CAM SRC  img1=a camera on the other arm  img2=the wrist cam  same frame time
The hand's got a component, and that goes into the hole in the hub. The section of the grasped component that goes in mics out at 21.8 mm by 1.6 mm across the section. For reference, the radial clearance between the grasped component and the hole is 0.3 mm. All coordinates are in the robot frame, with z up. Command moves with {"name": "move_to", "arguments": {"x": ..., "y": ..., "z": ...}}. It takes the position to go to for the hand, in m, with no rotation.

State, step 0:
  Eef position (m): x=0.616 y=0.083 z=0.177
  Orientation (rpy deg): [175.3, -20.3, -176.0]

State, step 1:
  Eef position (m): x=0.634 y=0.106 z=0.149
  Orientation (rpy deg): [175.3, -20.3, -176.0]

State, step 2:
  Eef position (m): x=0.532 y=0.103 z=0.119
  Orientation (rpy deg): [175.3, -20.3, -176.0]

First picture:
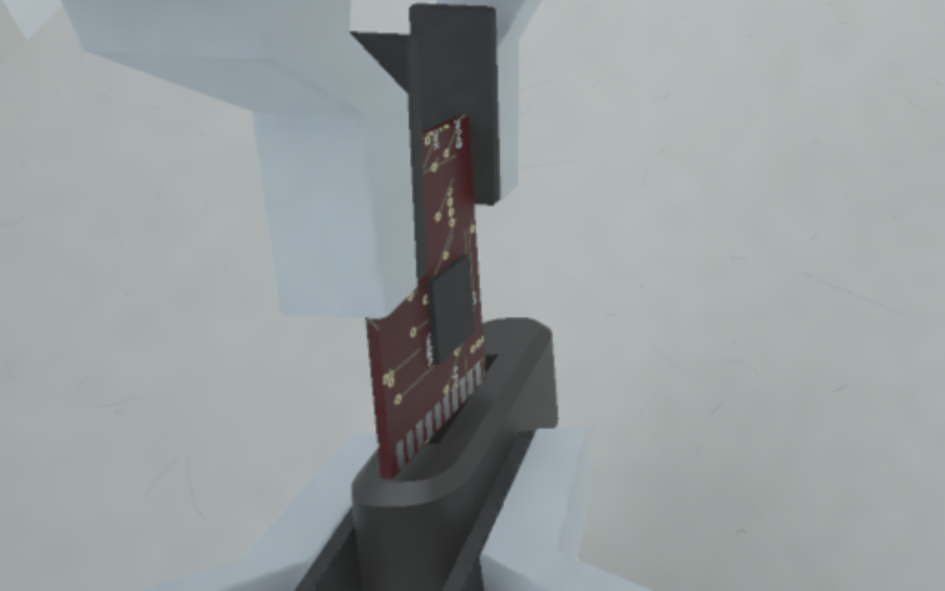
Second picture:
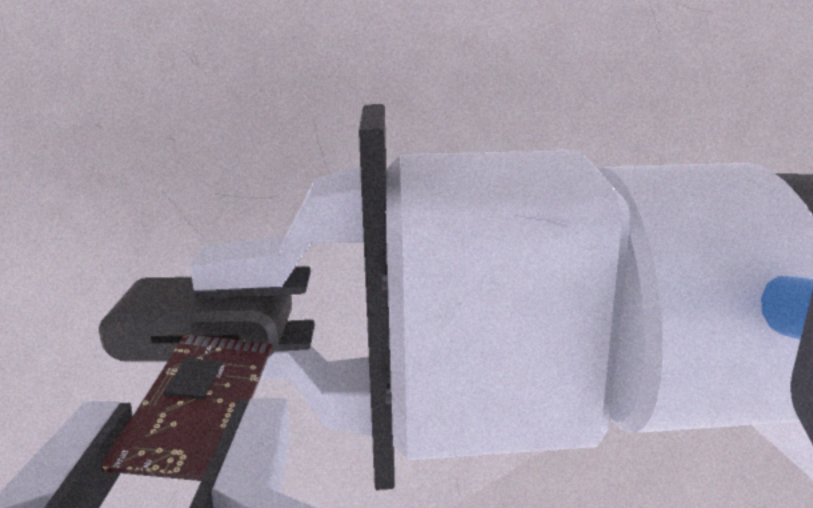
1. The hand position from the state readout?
x=0.532 y=0.103 z=0.119
